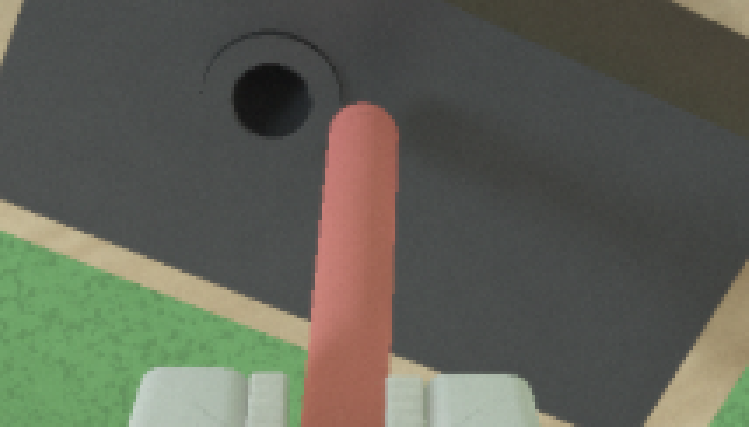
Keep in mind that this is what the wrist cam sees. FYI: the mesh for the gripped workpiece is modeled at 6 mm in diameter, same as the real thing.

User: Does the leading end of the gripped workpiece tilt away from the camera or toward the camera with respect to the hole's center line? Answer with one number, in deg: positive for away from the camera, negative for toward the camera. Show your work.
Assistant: If it were straight, the gripped workpiece would be seen about 25° from end-on
It's seen about 24° from end-on
Its back end leans 25 - 24 = 1° toward the camera, so its leading end points away from the camera
So: +1

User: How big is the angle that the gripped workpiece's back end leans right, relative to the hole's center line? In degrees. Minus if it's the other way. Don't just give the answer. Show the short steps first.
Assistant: Leading end at (364, 136)
30 mm back along its center line: (353, 297)
If it were straight, that would be at (364, 305)
The difference has a component of 11.8 px left
At about 13.09 px/mm, that's 11.8 / 13.09 = 0.9 mm
Its back end leans asin(0.9 / 30) = 2° that way, so its leading end points right
So: -2
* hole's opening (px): (272, 103)
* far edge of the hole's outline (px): (271, 139)
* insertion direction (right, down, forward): [-0.03, -0.63, 0.77]
